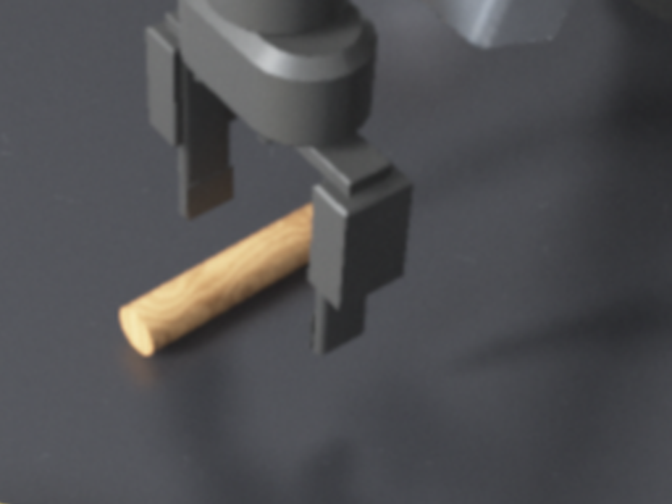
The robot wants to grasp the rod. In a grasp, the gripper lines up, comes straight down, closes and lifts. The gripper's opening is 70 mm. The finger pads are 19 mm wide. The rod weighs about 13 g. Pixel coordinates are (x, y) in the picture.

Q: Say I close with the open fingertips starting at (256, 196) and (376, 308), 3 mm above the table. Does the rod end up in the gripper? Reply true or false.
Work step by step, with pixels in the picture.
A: Way in: clear.
The fingers overlap it by 15 mm from their tips.
Width at the pads: 17 mm
Once gripped, the pads press on it head-on.
Weight: about 13 g
Center of mass: (235, 274), 34 mm horizontally from the middle of where it's gripped
The pads can hold that.
Answer: true
